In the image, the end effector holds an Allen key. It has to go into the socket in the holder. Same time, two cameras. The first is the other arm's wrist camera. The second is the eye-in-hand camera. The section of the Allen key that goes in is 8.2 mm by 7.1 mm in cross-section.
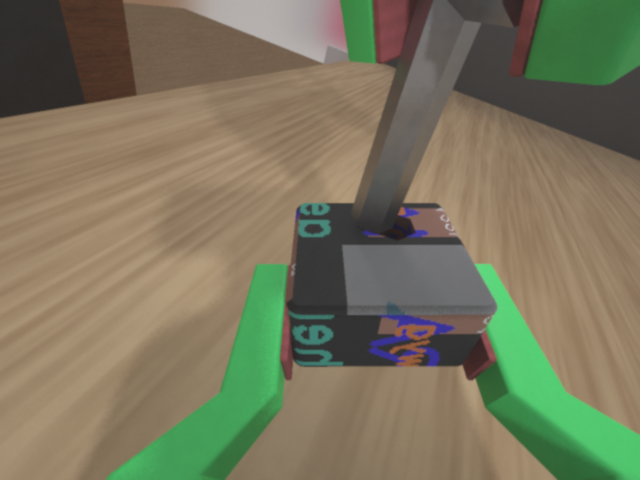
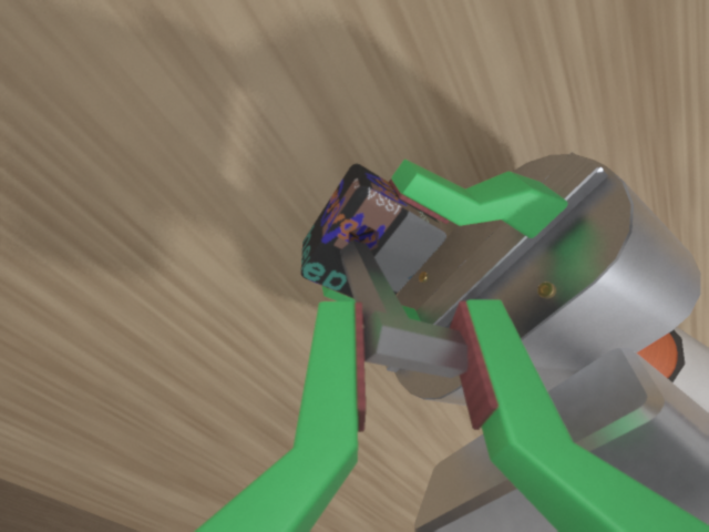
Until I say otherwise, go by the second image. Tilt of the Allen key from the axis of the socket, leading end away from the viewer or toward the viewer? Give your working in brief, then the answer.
If it were straight, the Allen key would be seen about 35° from end-on
It's seen about 26° from end-on
Its back end leans 35 - 26 = 9° toward the viewer, so its leading end points away from the viewer
So: Away
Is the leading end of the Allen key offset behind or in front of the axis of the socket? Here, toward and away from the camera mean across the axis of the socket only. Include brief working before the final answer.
The second image: leading end at (354, 253), socket at (363, 239)
The first image: leading end at (370, 222), socket at (392, 225)
Let g be the gap along the axis, d the offset away from the second image's camera, and s the offset to the right in the second image
s ≈ -3.0 mm
In the second image it looks 3.1 mm out along the axis: 0.54 g + 0.84 d + 0.03 s = 3.1
In the first image it looks -0.2 mm out along the axis: 0.81 g - 0.51 d - 0.29 s = -0.2
Solving: g = 0.8 mm, d = 3.3 mm
So: Behind
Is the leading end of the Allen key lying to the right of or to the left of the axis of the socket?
Left
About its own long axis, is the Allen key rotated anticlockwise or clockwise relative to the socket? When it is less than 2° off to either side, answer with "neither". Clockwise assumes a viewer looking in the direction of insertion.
Anticlockwise
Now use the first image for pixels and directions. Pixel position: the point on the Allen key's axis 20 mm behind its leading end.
(411, 113)
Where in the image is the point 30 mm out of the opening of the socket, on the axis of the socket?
(431, 35)
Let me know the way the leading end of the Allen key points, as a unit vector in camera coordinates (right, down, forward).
[-0.20, 0.77, 0.61]
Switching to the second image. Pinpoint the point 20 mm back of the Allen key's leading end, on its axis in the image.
(371, 292)
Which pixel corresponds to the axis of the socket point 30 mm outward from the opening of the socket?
(382, 326)
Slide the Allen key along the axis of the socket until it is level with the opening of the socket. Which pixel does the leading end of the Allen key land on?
(354, 252)
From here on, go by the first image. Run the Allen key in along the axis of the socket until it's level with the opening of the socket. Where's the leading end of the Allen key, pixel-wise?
(369, 225)
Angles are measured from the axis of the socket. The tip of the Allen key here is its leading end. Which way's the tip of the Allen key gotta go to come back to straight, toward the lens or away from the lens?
Away
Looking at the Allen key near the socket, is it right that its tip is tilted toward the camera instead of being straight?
Yes
